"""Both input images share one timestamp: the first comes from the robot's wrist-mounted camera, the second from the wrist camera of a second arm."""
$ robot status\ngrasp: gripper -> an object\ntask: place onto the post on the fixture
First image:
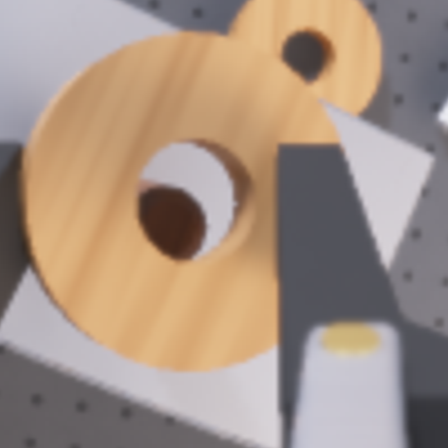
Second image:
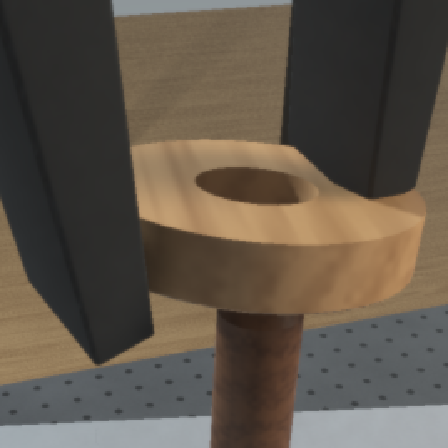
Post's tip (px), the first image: [168, 228]
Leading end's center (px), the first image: [177, 201]
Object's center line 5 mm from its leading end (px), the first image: [188, 202]
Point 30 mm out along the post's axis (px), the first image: [217, 249]
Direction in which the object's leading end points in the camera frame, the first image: [-0.36, 0.13, 0.92]
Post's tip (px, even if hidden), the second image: [261, 295]
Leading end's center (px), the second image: [249, 248]
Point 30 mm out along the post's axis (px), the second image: [280, 61]
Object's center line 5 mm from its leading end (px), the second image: [253, 211]
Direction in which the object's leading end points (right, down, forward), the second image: [-0.08, 0.85, 0.52]
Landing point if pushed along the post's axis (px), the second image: [246, 282]
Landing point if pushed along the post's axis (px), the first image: [170, 199]

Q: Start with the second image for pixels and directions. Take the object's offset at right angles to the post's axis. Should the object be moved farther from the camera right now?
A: No

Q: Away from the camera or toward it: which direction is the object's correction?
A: Toward the camera.

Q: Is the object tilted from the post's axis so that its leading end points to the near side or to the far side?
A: Near side

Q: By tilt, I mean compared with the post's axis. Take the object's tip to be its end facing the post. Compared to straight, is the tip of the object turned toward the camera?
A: Yes

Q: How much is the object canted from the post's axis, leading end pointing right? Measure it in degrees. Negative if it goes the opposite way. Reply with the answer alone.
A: -3

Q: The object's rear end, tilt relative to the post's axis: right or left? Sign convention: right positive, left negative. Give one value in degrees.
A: 3

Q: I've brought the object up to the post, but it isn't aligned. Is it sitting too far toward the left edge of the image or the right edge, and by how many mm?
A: The left edge, 2 mm

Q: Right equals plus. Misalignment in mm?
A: -2 mm

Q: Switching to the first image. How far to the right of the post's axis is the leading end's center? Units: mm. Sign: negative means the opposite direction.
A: 0
